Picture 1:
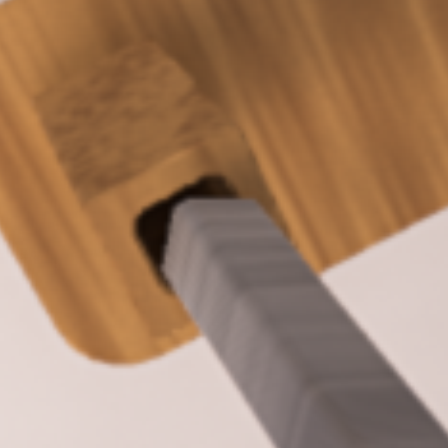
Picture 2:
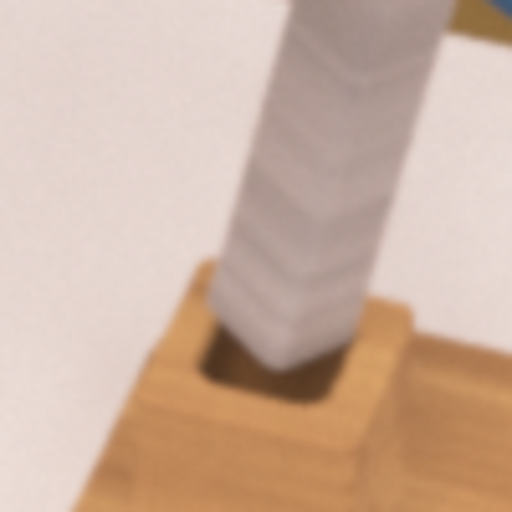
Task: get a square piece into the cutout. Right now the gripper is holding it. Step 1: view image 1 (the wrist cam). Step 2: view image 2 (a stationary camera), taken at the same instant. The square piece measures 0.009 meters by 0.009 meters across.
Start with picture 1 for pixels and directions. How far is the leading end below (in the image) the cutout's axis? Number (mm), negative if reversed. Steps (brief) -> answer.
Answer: Leading end at [210, 238], cutout at [196, 236]
Gap along the axis ≈ 2.1 mm
Pushed straight in, it lands at [205, 230]
Its miss has a component of 5.7 px toward the top of the picture
Scale that way ≈ 9.39 px/mm
Offset = 5.7 / 9.39 = 0.6 mm
Final answer: -0.6
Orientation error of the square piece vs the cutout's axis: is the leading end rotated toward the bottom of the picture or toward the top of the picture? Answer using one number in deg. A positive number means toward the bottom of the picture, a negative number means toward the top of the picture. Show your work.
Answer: Leading end at [210, 238]
20 mm back along its center line: [300, 361]
If it were straight, that would be at [279, 334]
The difference has a component of 30.0 px toward the bottom of the picture
At about 10.9 px/mm, that's 30.0 / 10.9 = 2.8 mm
Its rear end leans asin(2.8 / 20) = 8° that way, so its leading end points toward the top of the picture
Final answer: -8
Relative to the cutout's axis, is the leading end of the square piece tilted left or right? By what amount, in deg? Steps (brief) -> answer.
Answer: Leading end at [210, 238]
20 mm back along its center line: [300, 361]
If it were straight, that would be at [279, 334]
The difference has a component of 24.8 px right
At about 11.77 px/mm, that's 24.8 / 11.77 = 2.1 mm
Its rear end leans asin(2.1 / 20) = 6° that way, so its leading end points left
Final answer: Left, 6°
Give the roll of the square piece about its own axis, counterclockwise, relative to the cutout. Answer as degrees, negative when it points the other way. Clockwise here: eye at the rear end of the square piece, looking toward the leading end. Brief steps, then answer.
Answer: Across its leading end, its midline runs from [167, 239] to [253, 237]
Matched to the cutout, that would run from [170, 260] to [251, 216]
So it's rolled about 33° clockwise
Final answer: -33
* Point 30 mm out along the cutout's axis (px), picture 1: [302, 391]
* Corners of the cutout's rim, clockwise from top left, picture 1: [129, 219], [220, 170], [262, 253], [172, 300]
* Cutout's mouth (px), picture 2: [277, 347]
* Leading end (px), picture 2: [280, 318]
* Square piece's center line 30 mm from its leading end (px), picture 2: [367, 18]
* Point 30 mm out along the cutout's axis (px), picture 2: [292, 36]
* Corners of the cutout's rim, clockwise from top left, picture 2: [233, 290], [360, 321], [322, 406], [192, 375]
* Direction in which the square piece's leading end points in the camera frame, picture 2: [-0.17, 0.80, 0.58]
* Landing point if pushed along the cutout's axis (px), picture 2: [279, 338]
